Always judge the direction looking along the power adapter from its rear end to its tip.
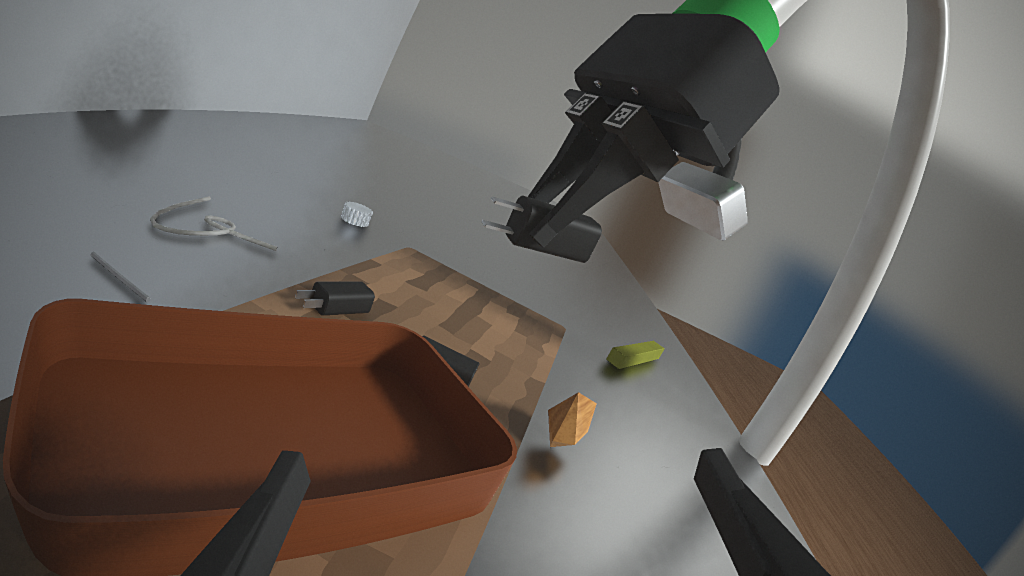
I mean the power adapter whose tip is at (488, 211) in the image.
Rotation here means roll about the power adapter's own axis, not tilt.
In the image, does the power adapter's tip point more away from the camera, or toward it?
toward
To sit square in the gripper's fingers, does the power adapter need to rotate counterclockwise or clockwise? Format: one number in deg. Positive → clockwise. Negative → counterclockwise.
4.5
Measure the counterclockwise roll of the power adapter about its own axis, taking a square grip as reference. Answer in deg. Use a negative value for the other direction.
4.5
